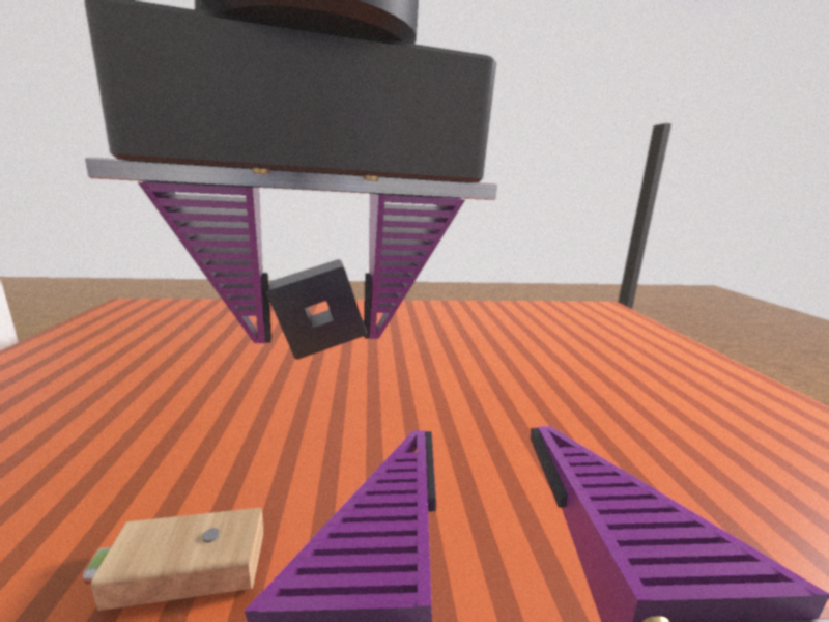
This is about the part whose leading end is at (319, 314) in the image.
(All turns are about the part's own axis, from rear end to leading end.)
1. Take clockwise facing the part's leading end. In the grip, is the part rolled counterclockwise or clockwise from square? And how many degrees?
19 deg counterclockwise
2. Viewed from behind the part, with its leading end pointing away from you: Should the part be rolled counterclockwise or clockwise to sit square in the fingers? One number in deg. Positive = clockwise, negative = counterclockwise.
-19
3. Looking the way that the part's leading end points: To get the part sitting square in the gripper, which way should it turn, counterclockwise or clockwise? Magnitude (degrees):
19 deg counterclockwise
